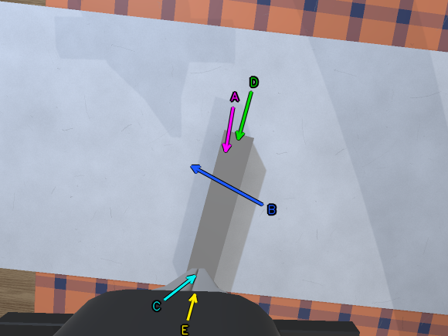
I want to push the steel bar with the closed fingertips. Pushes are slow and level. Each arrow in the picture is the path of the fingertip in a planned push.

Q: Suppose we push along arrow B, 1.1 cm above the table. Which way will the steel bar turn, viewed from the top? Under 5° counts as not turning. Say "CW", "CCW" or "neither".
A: CCW
